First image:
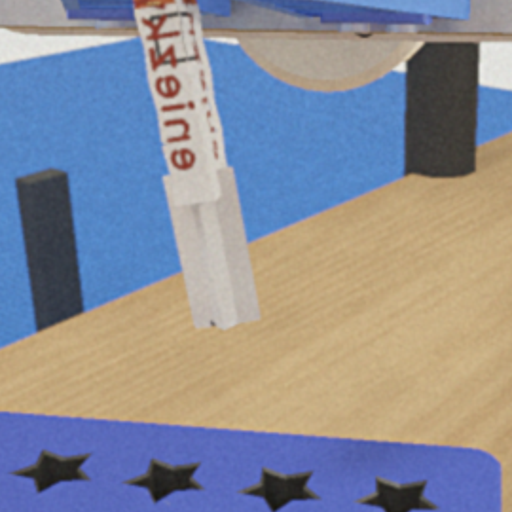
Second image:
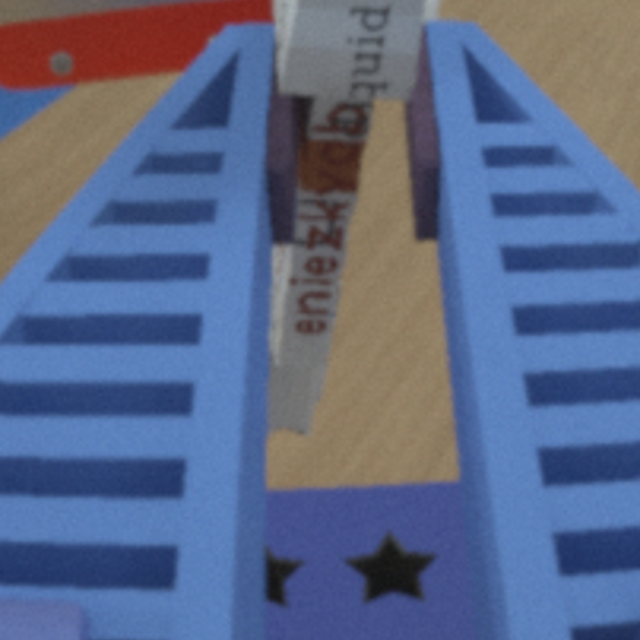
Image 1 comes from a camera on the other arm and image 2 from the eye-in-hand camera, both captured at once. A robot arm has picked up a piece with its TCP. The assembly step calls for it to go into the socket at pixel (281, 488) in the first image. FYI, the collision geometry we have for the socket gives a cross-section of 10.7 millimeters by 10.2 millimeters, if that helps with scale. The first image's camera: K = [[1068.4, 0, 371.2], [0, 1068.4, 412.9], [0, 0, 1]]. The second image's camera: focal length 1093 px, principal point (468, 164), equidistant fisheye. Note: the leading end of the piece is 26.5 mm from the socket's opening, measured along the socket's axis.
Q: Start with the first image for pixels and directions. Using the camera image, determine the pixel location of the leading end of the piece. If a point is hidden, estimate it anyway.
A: (229, 320)

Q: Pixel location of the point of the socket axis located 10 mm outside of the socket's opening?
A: (280, 426)

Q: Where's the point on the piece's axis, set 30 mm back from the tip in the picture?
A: (181, 77)

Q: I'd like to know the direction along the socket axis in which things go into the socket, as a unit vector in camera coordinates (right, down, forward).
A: [-0.02, 0.87, 0.49]

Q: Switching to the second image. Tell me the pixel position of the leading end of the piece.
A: (282, 410)

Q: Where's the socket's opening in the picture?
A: (257, 575)

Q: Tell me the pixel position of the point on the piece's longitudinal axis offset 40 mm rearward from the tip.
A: (326, 119)

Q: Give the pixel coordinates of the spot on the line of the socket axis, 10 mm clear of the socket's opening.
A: (247, 524)

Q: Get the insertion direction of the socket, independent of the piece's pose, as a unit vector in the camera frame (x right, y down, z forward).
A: [-0.01, 0.85, 0.53]

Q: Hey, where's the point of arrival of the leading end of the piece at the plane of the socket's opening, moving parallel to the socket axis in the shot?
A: (304, 559)

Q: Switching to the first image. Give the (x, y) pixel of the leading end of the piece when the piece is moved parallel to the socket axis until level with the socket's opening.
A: (237, 493)

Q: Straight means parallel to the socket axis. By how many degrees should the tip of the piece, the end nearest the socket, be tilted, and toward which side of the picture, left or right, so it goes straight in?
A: 9° to the left

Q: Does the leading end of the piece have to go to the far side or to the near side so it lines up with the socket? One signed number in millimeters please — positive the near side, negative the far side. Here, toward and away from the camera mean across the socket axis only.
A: -1

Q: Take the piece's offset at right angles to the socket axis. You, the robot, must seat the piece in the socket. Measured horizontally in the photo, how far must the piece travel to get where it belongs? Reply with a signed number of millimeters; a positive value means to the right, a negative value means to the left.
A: +6 mm

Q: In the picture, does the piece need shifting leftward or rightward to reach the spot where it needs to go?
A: It needs shifting rightward.

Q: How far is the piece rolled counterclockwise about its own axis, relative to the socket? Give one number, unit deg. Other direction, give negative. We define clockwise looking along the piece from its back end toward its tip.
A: +5

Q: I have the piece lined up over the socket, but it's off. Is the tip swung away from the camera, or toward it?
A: Toward the camera.

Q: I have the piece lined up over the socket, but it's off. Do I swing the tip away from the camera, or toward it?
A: Away from the camera.
